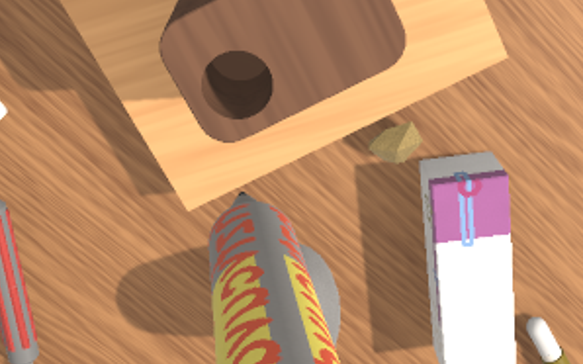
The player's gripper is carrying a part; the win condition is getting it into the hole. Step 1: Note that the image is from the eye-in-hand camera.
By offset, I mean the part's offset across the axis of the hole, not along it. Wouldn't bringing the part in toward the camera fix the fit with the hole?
No

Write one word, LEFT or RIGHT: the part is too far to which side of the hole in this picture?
RIGHT

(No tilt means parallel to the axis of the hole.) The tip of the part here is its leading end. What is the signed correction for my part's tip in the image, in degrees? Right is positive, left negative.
4°

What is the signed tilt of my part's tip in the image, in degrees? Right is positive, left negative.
-4°

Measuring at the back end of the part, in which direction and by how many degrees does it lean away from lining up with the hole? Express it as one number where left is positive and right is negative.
-4°

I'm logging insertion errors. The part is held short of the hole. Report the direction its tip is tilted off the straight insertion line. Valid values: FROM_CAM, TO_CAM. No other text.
FROM_CAM

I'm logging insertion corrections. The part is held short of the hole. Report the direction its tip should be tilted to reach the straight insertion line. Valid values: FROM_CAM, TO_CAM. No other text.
TO_CAM

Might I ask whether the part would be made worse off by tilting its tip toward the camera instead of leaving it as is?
No
